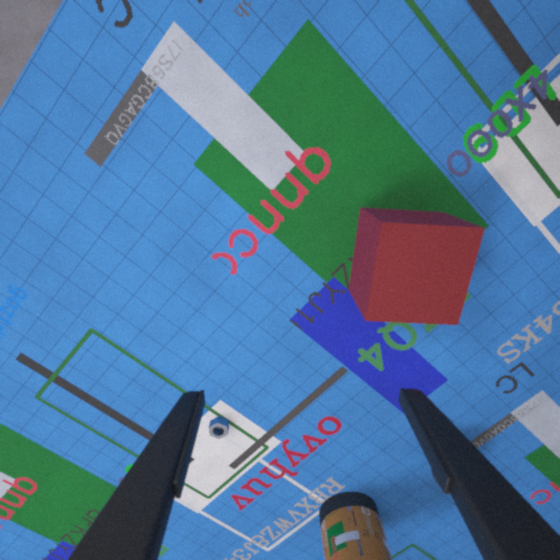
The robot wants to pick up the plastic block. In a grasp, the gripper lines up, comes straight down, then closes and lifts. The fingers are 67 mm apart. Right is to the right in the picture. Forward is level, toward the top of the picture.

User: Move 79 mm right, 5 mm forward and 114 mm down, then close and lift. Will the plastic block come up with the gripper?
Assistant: Yes.

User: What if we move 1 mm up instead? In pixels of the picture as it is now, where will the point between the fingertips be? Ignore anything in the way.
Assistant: (302, 397)

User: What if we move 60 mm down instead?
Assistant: (292, 315)
